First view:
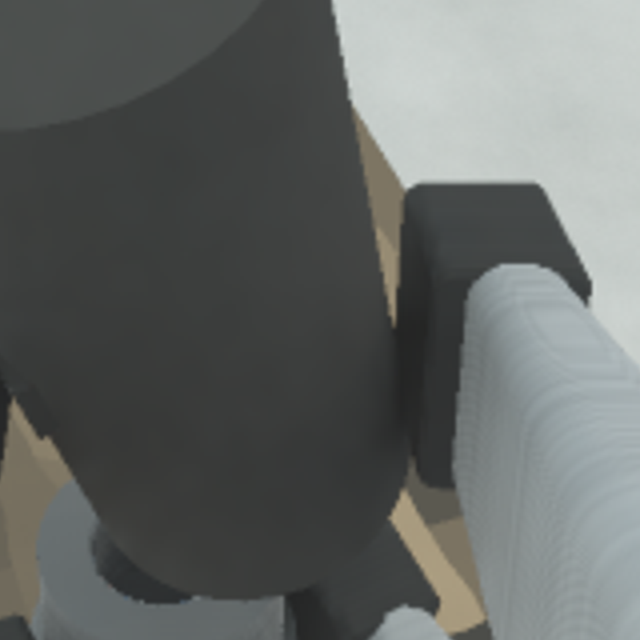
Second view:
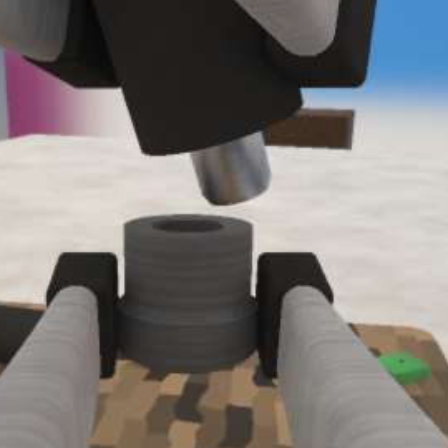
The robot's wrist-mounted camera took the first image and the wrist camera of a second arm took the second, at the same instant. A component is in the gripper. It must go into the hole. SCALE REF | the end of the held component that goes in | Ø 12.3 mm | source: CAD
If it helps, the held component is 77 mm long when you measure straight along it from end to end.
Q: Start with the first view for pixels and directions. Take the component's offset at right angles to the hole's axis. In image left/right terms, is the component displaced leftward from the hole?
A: No
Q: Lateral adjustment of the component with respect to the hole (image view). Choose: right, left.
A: Left
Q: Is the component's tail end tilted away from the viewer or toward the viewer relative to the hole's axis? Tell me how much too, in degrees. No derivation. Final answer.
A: toward, 15 degrees
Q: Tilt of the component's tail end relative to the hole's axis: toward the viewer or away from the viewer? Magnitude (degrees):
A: toward, 15 degrees
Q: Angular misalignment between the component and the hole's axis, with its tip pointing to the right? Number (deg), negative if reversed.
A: 11
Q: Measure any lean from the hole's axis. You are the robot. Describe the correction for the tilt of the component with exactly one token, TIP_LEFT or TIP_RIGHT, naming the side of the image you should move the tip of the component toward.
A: TIP_LEFT
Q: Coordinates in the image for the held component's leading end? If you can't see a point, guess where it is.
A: [268, 500]
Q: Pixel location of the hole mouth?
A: [162, 543]
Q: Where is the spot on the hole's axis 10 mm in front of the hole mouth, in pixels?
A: [161, 475]
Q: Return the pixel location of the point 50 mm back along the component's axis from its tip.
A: [151, 197]
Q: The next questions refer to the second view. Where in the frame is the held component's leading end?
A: [238, 193]
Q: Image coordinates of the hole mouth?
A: [188, 225]
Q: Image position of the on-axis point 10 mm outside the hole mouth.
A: [188, 168]
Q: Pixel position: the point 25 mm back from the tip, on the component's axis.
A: [198, 46]
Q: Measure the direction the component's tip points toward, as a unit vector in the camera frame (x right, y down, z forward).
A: [0.29, 0.87, 0.39]
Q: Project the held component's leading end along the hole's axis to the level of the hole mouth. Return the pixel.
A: [237, 229]
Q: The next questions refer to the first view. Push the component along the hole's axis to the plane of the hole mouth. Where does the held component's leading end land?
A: [265, 542]
